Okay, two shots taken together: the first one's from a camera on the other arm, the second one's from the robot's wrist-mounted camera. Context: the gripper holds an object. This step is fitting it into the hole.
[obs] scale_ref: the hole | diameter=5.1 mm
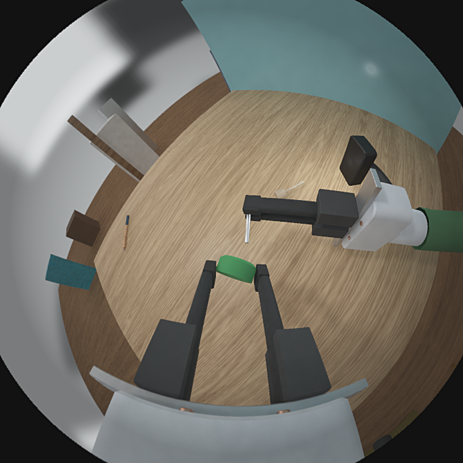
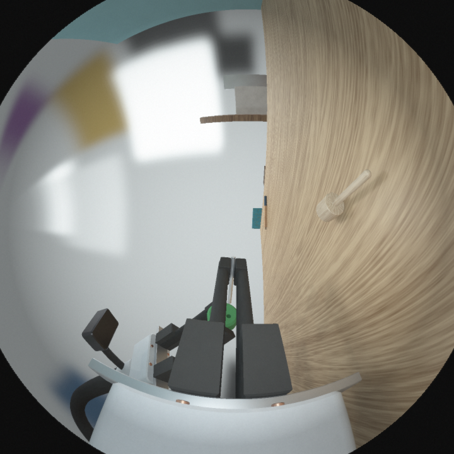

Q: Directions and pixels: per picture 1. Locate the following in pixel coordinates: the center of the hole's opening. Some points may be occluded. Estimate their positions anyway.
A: (243, 264)
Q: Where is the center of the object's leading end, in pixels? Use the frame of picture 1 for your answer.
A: (246, 243)
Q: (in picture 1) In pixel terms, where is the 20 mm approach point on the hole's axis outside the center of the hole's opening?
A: (249, 245)
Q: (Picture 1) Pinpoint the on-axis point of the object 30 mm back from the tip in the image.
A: (248, 216)
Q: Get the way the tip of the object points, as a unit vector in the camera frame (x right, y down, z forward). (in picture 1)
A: [-0.10, 0.91, -0.40]
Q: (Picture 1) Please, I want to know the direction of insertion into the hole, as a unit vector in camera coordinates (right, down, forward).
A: [-0.33, 0.88, -0.33]
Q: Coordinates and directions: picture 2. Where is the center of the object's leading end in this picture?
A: (229, 302)
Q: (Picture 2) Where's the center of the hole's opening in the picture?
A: (228, 316)
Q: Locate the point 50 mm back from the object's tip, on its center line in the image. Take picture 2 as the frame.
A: (233, 260)
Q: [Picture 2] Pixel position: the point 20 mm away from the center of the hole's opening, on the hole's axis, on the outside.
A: (230, 306)
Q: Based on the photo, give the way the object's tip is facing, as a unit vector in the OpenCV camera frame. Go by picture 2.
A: [-0.06, 0.98, 0.20]
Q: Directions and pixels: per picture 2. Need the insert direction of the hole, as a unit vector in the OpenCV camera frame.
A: [-0.07, 0.90, 0.43]
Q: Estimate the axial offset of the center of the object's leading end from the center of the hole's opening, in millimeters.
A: 21 mm
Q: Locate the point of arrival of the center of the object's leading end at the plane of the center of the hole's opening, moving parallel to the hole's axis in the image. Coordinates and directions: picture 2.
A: (227, 313)
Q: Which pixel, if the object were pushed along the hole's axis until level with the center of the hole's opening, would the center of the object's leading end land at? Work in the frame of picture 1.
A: (240, 262)
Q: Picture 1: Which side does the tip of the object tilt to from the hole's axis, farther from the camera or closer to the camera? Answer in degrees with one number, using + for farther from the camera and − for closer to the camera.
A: -3
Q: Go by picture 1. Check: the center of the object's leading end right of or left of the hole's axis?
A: Left
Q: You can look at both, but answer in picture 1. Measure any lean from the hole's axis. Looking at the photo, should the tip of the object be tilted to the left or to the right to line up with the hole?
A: To the left.
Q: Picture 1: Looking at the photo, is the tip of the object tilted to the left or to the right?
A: To the right.
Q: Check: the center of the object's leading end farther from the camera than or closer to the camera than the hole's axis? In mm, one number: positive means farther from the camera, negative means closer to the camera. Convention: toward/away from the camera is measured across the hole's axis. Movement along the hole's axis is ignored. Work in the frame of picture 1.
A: 0
